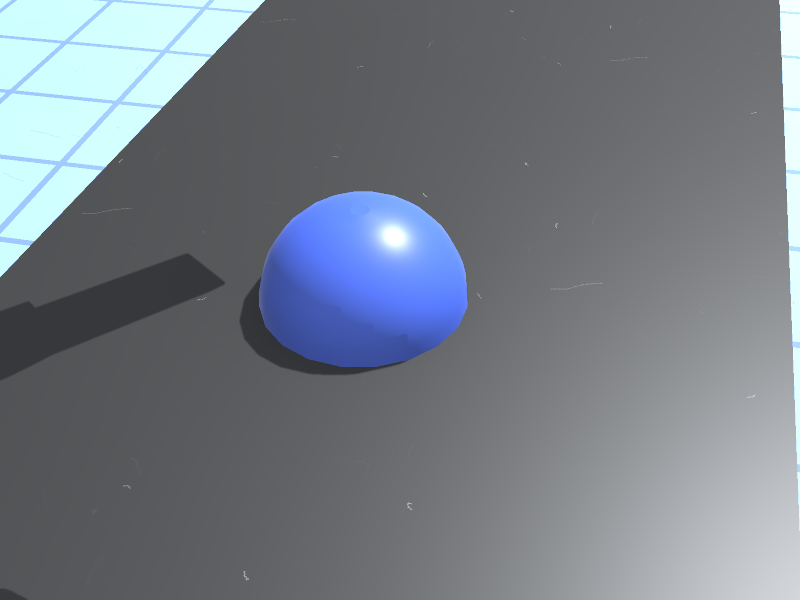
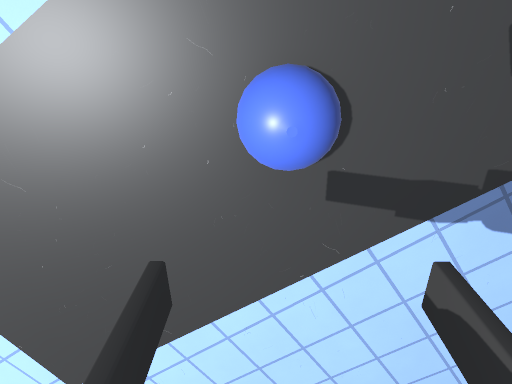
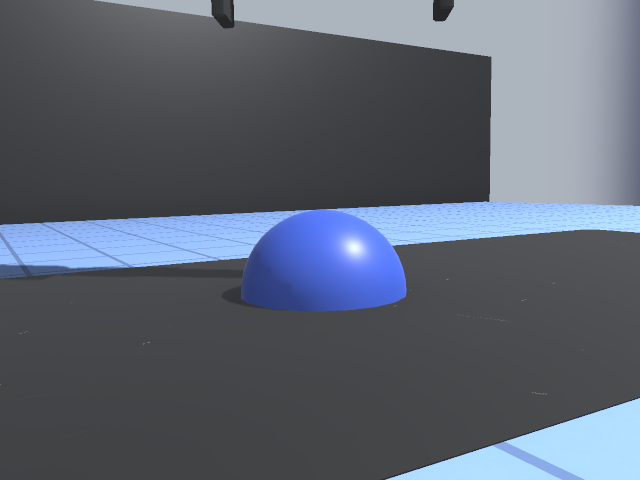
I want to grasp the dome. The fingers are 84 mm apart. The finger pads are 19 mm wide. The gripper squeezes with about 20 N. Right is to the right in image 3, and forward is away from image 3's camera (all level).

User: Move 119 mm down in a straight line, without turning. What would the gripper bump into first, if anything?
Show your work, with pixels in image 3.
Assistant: Path of the gripper's tip: (332, 19) to (336, 306)
Height above the table: 107 mm to -12 mm
After 107 mm, a finger hits the table at (232, 282).
Answer: The table
